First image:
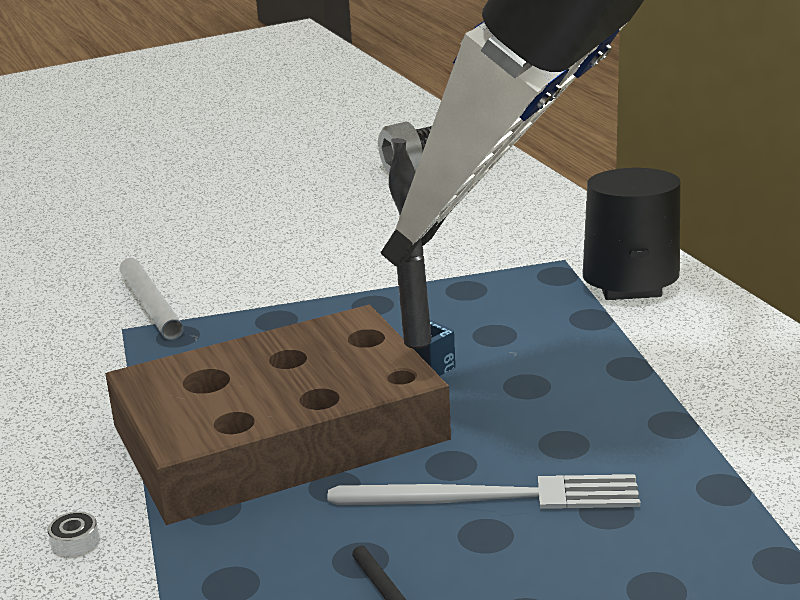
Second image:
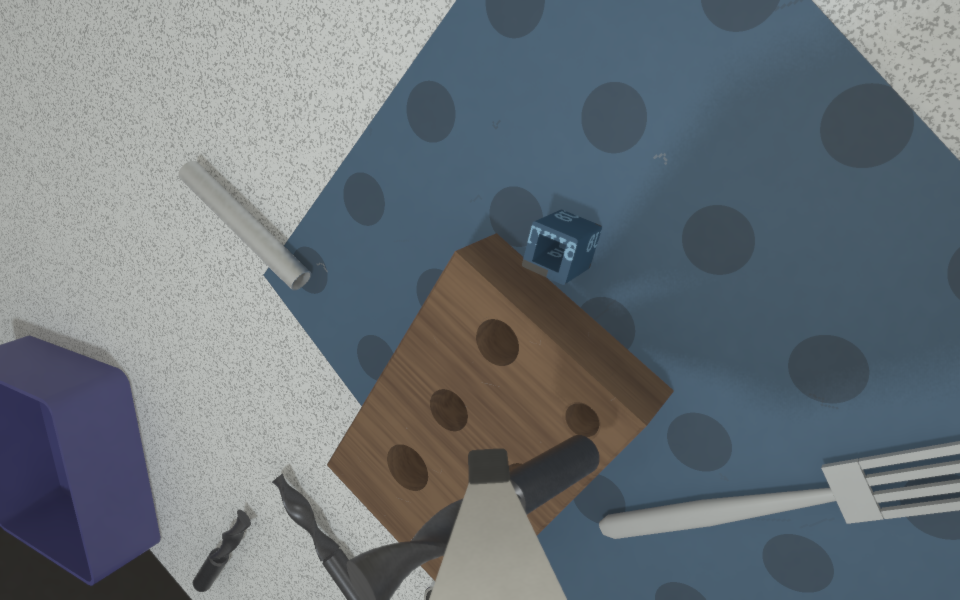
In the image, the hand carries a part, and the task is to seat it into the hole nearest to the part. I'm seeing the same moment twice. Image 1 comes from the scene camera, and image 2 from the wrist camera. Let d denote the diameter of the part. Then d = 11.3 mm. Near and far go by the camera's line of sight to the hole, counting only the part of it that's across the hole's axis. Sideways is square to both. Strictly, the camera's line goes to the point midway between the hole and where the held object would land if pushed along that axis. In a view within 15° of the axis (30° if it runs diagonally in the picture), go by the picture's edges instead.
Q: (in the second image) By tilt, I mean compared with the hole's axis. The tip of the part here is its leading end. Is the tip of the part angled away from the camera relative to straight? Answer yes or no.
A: yes
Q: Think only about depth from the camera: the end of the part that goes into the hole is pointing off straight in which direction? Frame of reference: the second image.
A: Away from the camera
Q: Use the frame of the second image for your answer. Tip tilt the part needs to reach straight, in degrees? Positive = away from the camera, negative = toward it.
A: -2°
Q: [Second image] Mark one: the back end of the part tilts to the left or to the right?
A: left
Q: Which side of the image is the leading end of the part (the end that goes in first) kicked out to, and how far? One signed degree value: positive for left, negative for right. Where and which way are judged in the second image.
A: -10°
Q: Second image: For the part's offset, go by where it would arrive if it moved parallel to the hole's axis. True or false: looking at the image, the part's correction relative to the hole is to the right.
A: False
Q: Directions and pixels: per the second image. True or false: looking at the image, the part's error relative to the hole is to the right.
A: True
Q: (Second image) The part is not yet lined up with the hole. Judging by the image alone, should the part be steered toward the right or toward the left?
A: Toward the left
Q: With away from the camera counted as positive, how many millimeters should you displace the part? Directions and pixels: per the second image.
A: 5 mm
